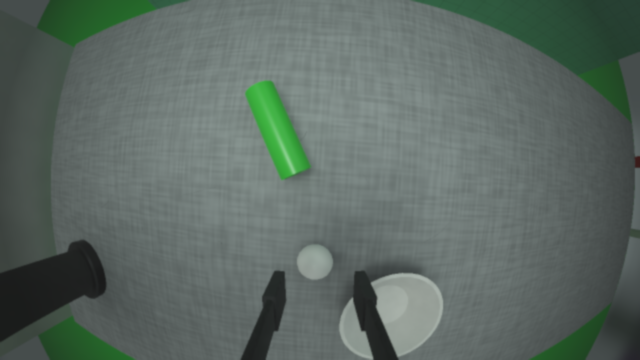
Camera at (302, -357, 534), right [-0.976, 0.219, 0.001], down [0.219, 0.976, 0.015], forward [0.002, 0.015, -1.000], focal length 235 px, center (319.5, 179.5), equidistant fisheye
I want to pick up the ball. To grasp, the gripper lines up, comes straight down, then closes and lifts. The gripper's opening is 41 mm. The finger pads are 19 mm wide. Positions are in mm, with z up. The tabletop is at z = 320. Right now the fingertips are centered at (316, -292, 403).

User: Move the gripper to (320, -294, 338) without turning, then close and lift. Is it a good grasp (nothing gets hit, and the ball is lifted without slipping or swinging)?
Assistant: Yes.

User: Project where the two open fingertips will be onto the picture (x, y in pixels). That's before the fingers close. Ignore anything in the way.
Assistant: (291, 251) and (339, 251)

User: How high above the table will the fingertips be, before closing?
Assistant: 18 mm

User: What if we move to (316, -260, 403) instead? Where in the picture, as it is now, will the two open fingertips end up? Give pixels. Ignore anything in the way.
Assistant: (299, 327) and (361, 326)

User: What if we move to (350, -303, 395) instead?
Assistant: (234, 273) and (296, 277)

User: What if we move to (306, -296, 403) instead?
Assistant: (301, 278) and (369, 276)
